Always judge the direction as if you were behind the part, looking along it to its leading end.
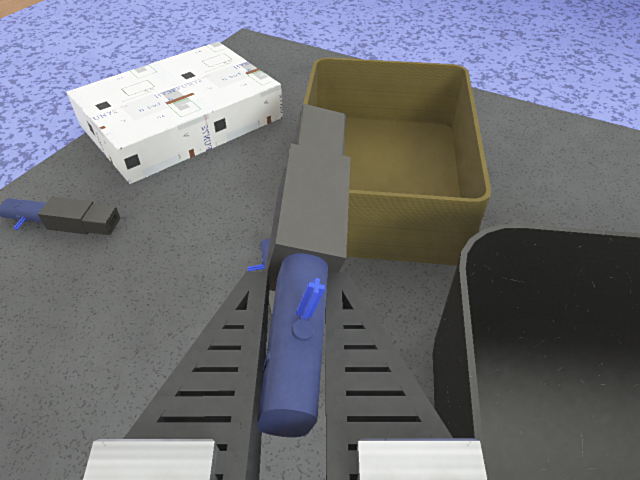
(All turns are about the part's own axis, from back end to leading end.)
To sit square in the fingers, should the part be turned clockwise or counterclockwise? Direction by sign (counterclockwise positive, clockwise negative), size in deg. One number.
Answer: 14.3

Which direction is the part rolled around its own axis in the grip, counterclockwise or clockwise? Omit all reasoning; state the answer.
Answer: clockwise
